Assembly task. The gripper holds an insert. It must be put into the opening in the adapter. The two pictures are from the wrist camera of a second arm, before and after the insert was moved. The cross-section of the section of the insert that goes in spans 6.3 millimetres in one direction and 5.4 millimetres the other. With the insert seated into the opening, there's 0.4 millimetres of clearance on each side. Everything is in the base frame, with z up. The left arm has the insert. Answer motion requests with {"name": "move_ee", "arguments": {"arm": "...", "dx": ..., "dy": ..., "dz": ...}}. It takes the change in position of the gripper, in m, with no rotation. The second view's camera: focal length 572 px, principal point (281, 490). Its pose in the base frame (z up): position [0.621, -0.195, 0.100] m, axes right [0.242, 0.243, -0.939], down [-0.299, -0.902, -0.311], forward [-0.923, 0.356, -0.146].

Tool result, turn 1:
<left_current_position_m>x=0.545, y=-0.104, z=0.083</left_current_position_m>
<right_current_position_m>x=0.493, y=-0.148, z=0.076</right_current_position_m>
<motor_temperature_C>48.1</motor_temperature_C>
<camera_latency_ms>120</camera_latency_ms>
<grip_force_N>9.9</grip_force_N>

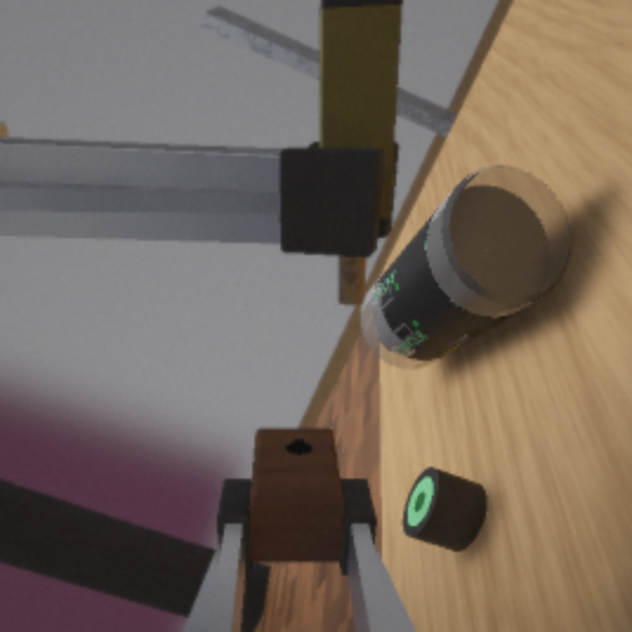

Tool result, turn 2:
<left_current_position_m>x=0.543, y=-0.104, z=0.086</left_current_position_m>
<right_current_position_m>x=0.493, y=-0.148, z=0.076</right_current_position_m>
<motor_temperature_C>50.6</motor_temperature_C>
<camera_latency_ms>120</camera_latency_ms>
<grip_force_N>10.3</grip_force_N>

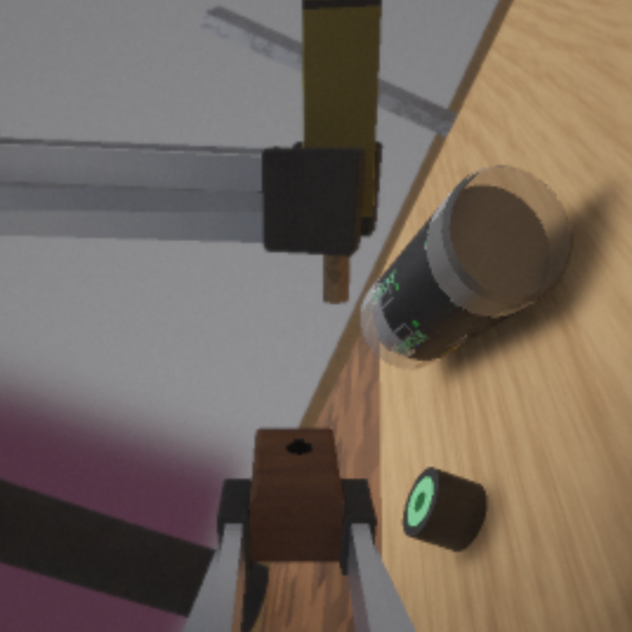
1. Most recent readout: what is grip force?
10.3 N

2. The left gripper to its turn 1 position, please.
{"name": "move_ee", "arguments": {"arm": "left", "dx": 0.002, "dy": 0.000, "dz": -0.003}}

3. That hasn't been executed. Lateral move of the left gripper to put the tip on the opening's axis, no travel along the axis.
{"name": "move_ee", "arguments": {"arm": "left", "dx": -0.002, "dy": -0.001, "dz": 0.007}}

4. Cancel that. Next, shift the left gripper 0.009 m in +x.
{"name": "move_ee", "arguments": {"arm": "left", "dx": 0.009, "dy": 0.000, "dz": 0.000}}
